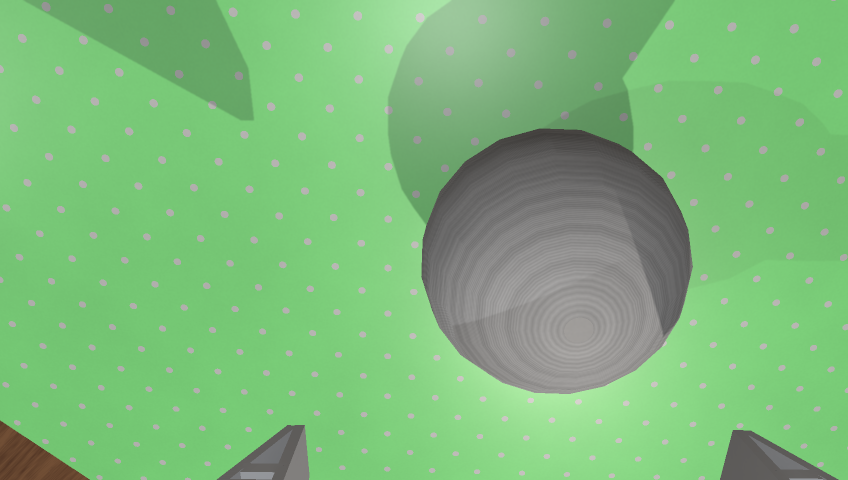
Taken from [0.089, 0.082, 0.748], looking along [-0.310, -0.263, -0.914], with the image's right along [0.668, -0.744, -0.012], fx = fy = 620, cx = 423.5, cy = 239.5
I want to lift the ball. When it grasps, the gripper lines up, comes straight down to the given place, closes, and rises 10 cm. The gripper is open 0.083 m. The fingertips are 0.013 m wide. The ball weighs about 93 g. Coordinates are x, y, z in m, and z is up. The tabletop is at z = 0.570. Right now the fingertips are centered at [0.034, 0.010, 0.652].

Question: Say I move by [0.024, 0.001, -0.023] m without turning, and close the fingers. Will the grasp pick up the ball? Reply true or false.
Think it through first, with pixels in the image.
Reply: Open fingertips: [389, 314] and [768, 318]
Their height above the table: 0.059 m
Way in: clear.
The fingers overlap it by 0.007 m from their tips.
They meet a corner or a slope.
That's too steep for friction to hold.
Answer: false

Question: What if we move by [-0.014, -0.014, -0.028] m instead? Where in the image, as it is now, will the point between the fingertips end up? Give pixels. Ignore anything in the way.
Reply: [502, 432]

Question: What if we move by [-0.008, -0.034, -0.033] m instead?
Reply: [570, 447]
